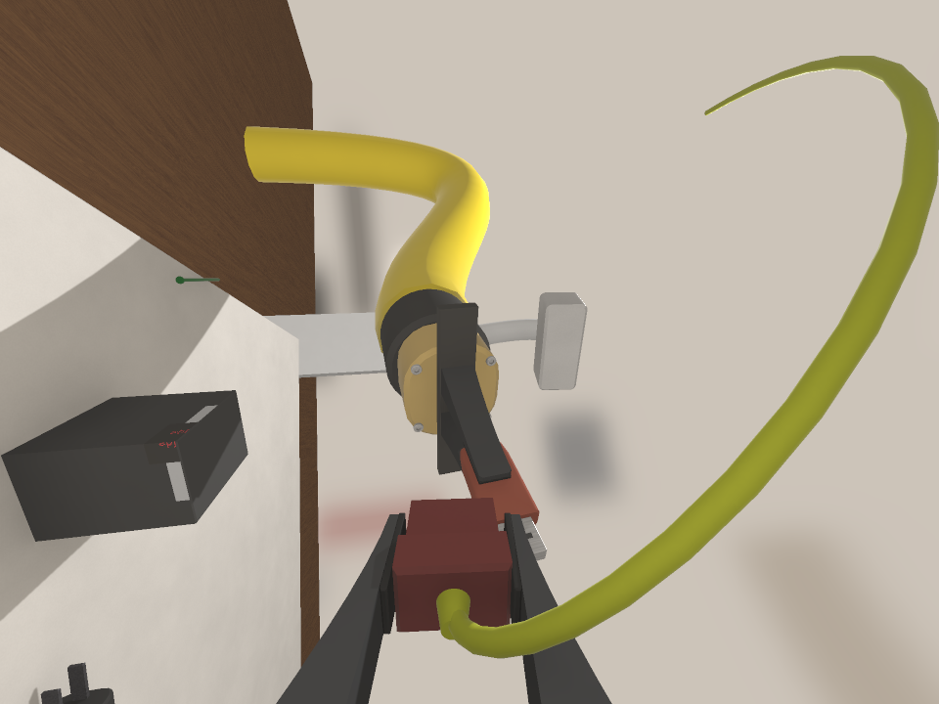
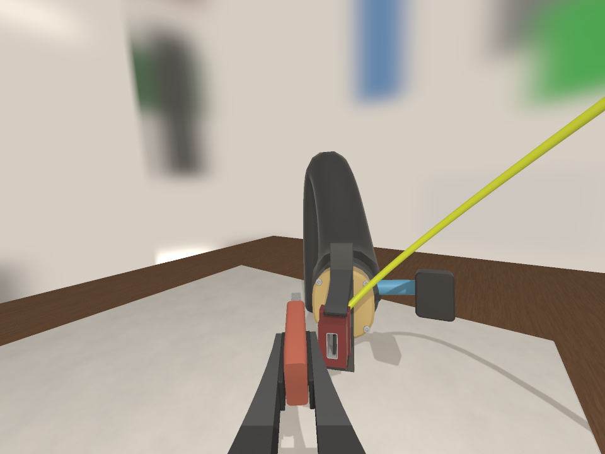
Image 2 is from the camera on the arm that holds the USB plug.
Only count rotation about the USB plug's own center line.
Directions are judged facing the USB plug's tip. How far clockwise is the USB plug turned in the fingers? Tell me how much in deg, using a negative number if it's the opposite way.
0

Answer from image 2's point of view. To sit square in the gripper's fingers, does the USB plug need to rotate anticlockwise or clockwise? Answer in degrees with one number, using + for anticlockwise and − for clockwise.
0
